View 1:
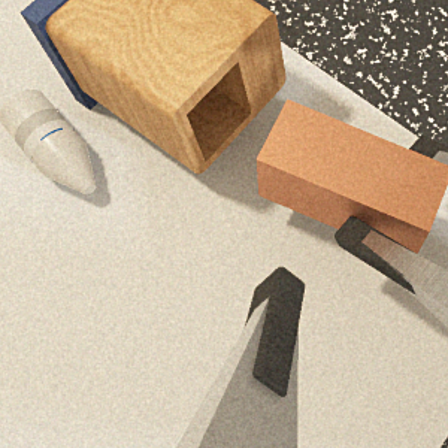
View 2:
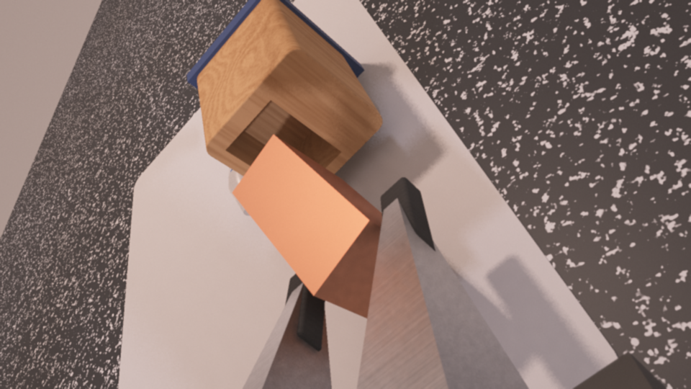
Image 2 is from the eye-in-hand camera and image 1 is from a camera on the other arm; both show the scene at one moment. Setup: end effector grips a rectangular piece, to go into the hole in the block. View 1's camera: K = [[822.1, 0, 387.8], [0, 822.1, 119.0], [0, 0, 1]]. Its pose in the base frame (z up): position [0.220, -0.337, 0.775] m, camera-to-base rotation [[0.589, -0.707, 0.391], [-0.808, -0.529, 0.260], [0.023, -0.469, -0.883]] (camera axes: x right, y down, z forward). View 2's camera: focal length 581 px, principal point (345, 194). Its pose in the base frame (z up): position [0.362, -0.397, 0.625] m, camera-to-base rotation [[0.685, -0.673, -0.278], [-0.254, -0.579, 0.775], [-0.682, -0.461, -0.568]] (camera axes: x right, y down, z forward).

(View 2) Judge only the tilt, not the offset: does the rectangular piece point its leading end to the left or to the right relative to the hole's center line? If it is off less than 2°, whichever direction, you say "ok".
Left
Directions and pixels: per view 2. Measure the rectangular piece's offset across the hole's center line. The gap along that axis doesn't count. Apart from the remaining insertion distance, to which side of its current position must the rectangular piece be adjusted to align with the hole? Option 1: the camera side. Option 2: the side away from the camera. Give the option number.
2
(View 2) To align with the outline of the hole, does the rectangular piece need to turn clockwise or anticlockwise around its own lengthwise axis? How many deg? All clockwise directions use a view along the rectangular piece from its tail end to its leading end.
0°
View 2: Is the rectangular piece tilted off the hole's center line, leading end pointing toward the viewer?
No
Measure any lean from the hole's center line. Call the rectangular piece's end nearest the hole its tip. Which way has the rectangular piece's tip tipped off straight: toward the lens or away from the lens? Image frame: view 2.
Away from the lens, by 3°.
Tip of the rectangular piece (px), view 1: (272, 149)
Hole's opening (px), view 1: (221, 113)
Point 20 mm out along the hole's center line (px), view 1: (266, 145)
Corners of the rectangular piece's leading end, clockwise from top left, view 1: (287, 98), (286, 140), (258, 195), (256, 159)
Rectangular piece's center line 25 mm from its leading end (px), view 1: (341, 178)
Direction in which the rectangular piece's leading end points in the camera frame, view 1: [-0.92, -0.38, 0.05]
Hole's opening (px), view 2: (285, 151)
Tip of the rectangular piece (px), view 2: (289, 185)
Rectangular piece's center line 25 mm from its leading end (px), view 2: (324, 220)
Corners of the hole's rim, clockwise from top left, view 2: (270, 100), (341, 151), (298, 196), (225, 150)
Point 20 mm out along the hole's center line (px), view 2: (295, 181)
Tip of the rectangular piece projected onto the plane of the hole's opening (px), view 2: (278, 148)
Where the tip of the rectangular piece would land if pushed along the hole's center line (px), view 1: (218, 111)
